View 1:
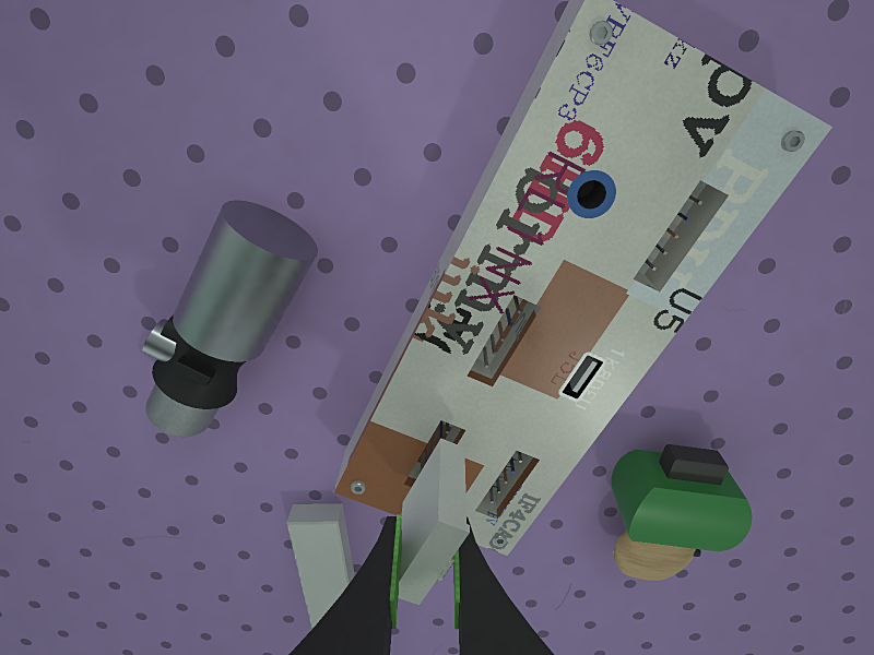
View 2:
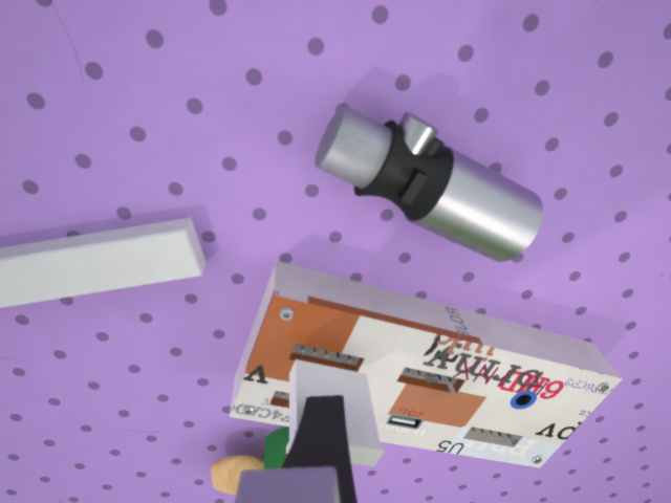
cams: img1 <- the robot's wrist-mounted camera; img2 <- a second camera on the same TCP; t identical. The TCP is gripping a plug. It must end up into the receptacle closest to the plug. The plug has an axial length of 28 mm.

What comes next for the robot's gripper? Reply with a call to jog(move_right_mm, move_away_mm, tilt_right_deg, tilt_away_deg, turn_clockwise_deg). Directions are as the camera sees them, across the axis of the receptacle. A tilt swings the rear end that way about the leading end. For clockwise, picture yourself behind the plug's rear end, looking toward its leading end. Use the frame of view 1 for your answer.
jog(0.1, -0.1, 0, 0, 0)
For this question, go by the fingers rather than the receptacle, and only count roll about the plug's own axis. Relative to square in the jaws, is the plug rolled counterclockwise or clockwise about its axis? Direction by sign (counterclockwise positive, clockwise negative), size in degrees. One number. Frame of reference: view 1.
-25
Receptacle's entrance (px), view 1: (433, 458)
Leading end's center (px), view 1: (432, 474)
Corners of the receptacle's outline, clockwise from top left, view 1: (441, 420), (466, 430), (427, 493), (403, 484)
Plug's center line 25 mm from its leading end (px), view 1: (429, 552)
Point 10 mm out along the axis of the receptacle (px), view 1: (432, 483)
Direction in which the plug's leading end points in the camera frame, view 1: [0.03, -0.45, 0.89]
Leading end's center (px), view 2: (328, 373)
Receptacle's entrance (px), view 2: (327, 358)
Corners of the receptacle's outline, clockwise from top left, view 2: (295, 343), (364, 358), (356, 373), (288, 359)
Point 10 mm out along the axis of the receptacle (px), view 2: (329, 381)
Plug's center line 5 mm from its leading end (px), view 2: (329, 385)
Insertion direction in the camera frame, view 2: [-0.09, -0.51, 0.85]
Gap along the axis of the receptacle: 6.5 mm
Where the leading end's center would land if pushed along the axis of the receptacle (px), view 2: (326, 358)
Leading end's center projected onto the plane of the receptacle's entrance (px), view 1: (433, 458)
